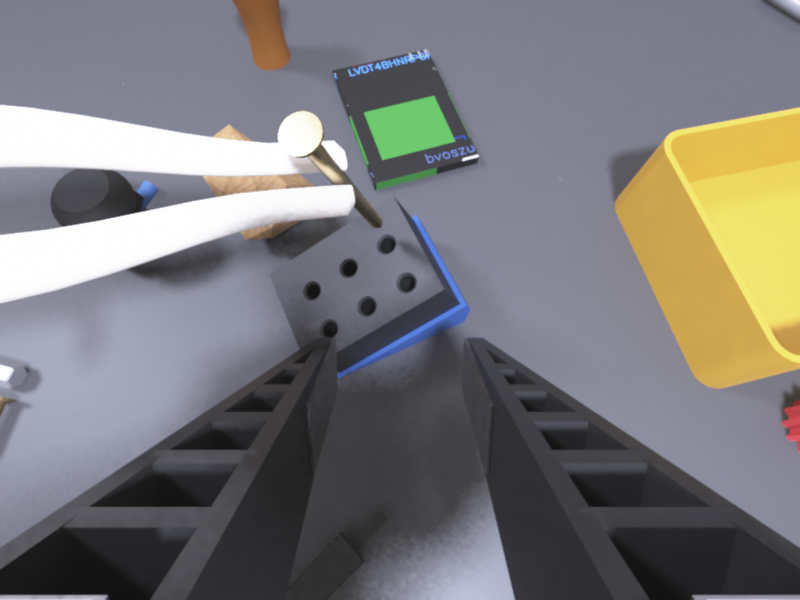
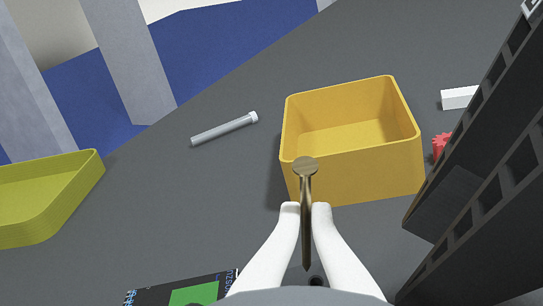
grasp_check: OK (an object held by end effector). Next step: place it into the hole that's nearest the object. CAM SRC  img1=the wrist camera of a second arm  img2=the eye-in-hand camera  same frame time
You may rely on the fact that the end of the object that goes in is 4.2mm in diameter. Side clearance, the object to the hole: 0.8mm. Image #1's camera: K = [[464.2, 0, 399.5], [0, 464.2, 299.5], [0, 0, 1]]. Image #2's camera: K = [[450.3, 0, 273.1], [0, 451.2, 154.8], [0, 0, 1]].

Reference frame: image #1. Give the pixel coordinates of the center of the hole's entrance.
(386, 244)

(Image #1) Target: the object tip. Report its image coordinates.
(380, 227)

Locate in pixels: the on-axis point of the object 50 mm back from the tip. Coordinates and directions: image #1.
(331, 170)

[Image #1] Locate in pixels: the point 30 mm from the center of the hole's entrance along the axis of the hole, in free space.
(351, 213)

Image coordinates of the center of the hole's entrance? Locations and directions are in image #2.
(315, 282)

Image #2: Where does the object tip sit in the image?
(306, 271)

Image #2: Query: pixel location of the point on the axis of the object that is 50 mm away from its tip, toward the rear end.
(305, 199)

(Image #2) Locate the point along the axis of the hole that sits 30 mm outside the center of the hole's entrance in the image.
(308, 252)

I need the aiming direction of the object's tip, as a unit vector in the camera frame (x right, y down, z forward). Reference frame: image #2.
[0.06, 0.71, 0.70]

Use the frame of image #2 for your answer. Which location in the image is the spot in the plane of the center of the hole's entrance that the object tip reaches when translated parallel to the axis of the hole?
(308, 279)

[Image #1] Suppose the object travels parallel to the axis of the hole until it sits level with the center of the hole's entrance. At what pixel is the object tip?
(389, 235)

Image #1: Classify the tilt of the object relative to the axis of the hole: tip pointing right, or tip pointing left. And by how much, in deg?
left, 8 degrees

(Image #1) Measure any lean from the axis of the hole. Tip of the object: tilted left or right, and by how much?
Left by 8°

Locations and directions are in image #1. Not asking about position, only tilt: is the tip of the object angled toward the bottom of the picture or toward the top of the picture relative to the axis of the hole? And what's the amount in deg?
up, 5 degrees

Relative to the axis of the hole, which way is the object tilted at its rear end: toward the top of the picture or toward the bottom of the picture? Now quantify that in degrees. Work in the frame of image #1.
down, 5 degrees

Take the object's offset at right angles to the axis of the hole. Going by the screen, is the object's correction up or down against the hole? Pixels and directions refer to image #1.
The correction is down on the screen.

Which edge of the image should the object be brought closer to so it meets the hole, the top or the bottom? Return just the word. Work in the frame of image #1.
bottom

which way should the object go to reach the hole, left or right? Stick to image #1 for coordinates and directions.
left

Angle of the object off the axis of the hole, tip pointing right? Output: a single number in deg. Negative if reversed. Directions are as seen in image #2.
-8

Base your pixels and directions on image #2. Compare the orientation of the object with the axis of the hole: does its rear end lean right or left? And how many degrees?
right, 8 degrees
